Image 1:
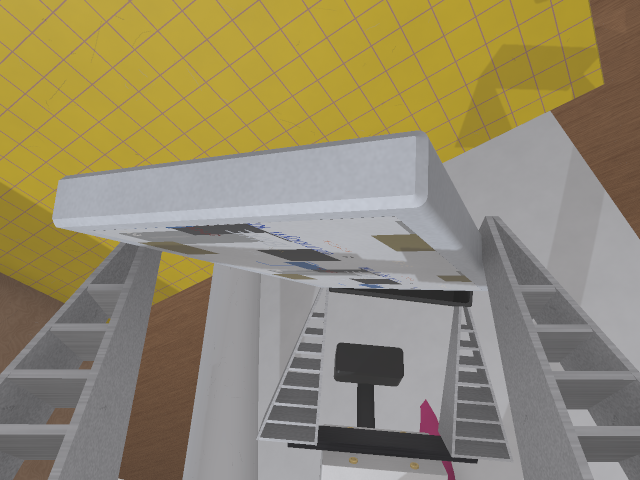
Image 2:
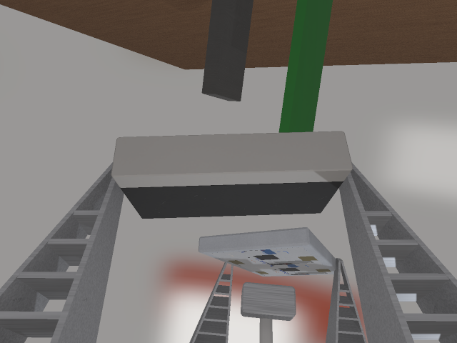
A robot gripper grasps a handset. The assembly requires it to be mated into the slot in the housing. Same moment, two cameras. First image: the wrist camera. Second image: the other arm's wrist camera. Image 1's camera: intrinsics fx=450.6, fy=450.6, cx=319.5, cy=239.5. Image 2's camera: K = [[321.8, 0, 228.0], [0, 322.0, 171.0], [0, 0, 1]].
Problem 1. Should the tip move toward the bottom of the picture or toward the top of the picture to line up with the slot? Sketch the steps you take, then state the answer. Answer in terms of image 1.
Tip at (401,276), slot at (402,284)
Gap along the axis ≈ 61.7 mm
Pushed straight in, it lands at (381,283)
Its miss has a component of 1.6 px toward the top of the picture
Scale that way ≈ 1.9 px/mm
Offset = 1.6 / 1.9 = 0.8 mm
Answer: Down
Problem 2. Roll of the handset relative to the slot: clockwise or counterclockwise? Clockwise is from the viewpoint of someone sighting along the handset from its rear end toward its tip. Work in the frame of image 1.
Counterclockwise
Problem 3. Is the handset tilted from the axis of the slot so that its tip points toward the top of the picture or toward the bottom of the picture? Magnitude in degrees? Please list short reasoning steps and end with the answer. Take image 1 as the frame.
Tip at (401,276)
50 mm back along its center line: (357,256)
If it were straight, that would be at (432,266)
The difference has a component of 11.3 px toward the top of the picture
At about 3.44 px/mm, that's 11.3 / 3.44 = 3.3 mm
Its rear end leans asin(3.3 / 50) = 4° that way, so its tip points toward the bottom of the picture
Answer: 4° down
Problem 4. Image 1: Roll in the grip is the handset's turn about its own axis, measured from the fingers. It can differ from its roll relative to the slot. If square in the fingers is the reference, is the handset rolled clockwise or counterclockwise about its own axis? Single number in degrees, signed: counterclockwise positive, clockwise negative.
-4
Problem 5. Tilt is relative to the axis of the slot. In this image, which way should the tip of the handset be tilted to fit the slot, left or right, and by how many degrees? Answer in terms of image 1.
Left, 25 degrees
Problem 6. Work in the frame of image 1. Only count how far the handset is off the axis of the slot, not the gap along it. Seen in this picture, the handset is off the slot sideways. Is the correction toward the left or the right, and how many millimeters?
Toward the right, 11.0 mm
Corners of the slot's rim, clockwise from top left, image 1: (335,265), (470,281), (469,303), (333,287)
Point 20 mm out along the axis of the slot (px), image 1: (409,283)
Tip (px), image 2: (249,240)
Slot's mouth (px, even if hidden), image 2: (231,199)
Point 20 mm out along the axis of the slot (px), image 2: (230,216)
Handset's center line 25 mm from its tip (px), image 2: (263,248)
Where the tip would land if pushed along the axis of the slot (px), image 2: (257,200)
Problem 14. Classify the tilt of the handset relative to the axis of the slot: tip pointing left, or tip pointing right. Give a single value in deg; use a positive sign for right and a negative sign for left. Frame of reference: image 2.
-25
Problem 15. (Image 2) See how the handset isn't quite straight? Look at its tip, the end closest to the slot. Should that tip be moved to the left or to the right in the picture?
Right
